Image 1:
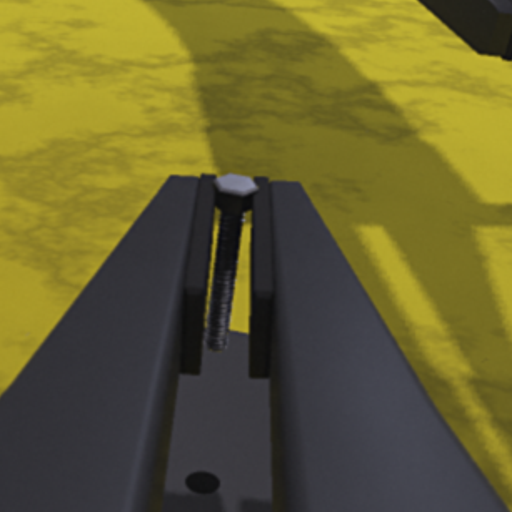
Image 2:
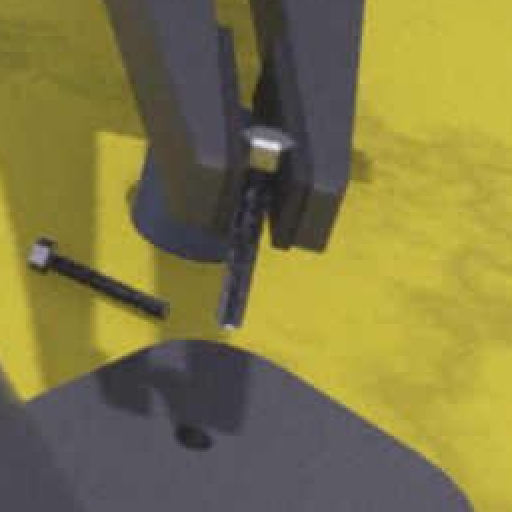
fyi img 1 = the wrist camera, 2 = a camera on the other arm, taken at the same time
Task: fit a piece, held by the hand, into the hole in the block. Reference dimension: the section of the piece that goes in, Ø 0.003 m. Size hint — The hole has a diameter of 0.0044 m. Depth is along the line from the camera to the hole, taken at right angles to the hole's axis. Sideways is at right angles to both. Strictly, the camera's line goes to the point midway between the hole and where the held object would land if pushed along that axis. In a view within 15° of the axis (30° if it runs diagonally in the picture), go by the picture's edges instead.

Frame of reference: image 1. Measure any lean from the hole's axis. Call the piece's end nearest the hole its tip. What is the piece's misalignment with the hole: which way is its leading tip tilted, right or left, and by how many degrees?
Left, 2 degrees
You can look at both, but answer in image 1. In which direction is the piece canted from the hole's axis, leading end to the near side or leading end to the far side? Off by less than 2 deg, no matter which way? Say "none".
far side
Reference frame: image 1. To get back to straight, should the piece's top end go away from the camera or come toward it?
Away
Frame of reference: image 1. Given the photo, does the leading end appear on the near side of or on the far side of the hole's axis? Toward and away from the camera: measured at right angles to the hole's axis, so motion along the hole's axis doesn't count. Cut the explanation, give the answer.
far side
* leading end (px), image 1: (215, 345)
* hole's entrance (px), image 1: (202, 482)
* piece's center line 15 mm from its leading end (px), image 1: (229, 237)
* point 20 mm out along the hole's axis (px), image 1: (214, 339)
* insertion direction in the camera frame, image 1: [-0.08, 0.96, 0.28]
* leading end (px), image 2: (228, 323)
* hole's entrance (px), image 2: (193, 438)
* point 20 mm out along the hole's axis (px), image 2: (233, 288)
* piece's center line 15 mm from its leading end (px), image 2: (255, 197)
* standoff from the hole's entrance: 17 mm
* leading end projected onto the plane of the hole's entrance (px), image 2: (193, 454)
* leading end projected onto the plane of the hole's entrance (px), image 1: (204, 467)
